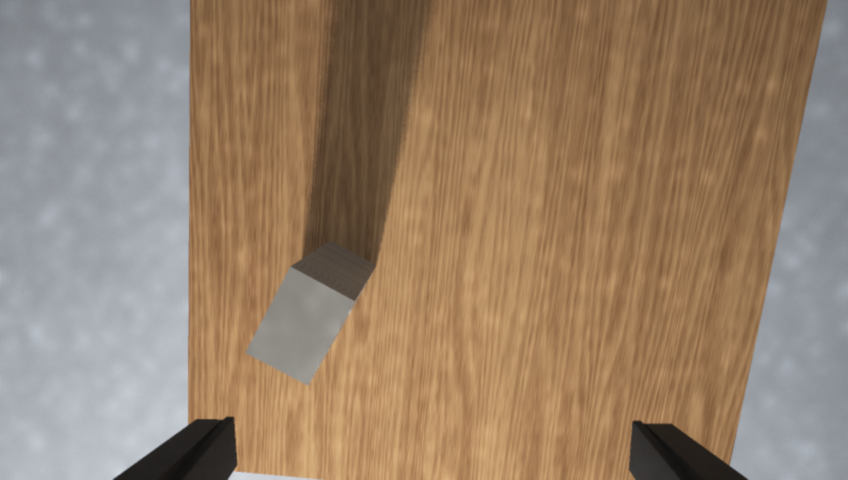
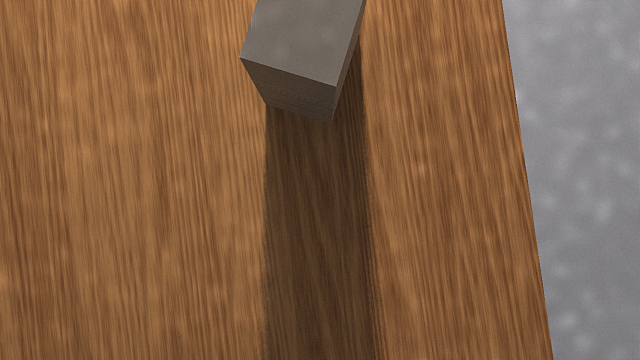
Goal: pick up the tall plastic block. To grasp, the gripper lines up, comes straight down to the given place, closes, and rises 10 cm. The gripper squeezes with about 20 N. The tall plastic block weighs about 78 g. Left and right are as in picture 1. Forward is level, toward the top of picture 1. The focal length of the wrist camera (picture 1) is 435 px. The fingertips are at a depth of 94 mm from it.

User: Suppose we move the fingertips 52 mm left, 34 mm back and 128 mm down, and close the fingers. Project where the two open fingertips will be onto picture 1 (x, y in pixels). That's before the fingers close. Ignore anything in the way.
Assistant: (250, 351) and (413, 352)

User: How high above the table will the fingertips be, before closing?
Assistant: 26 mm

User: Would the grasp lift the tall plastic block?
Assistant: No.

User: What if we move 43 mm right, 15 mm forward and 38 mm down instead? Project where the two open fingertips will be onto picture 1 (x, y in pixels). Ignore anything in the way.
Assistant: (432, 318) and (722, 320)

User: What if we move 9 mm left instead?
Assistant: (196, 439) and (587, 443)

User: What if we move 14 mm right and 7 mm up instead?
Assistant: (290, 462) and (718, 467)

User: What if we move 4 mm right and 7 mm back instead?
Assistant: (255, 467) and (644, 472)
